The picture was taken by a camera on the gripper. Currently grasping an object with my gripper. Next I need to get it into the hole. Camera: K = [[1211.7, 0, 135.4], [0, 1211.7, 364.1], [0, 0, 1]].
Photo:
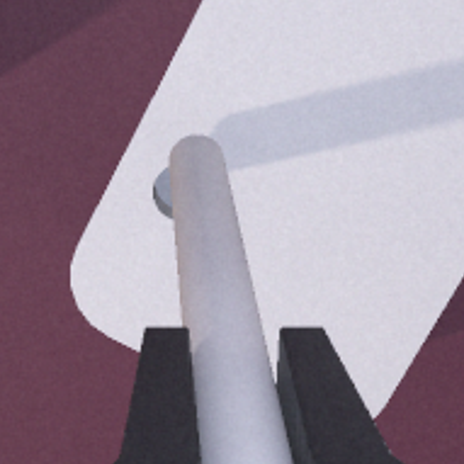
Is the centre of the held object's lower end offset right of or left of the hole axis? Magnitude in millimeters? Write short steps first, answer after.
Tip at [196, 161], hole at [181, 192]
Gap along the axis ≈ 5.3 mm
Pushed straight in, it lands at [196, 158]
Its miss has a component of 14.5 px right
Scale that way ≈ 6.69 px/mm
Offset = 14.5 / 6.69 = 2.2 mm
So: Right, 2.2 mm

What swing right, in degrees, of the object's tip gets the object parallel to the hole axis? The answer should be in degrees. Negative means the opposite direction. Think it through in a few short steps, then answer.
Tip at [196, 161]
50 mm back along its center line: [217, 296]
If it were straight, that would be at [197, 208]
The difference has a component of 20.8 px right
At about 9.41 px/mm, that's 20.8 / 9.41 = 2.2 mm
Its rear end leans asin(2.2 / 50) = 3° that way, so its tip points left
So: 3

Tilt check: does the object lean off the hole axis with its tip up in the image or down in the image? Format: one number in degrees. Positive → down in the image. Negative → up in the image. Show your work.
Tip at [196, 161]
50 mm back along its center line: [217, 296]
If it were straight, that would be at [197, 208]
The difference has a component of 90.2 px down in the image
At about 9.3 px/mm, that's 90.2 / 9.3 = 9.7 mm
Its rear end leans asin(9.7 / 50) = 11° that way, so its tip points up in the image
So: -11

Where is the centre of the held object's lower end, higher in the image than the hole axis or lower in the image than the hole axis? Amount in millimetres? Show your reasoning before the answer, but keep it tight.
Tip at [196, 161], hole at [181, 192]
Gap along the axis ≈ 5.3 mm
Pushed straight in, it lands at [196, 158]
Its miss has a component of 34.3 px up in the image
Scale that way ≈ 6.73 px/mm
Offset = 34.3 / 6.73 = 5.1 mm
So: Higher, 5.1 mm
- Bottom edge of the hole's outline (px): [181, 220]
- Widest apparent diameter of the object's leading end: 56 px
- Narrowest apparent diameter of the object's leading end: 53 px
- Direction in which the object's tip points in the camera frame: [0.00, -0.44, 0.90]
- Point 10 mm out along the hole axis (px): [180, 200]
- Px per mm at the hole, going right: 6.7
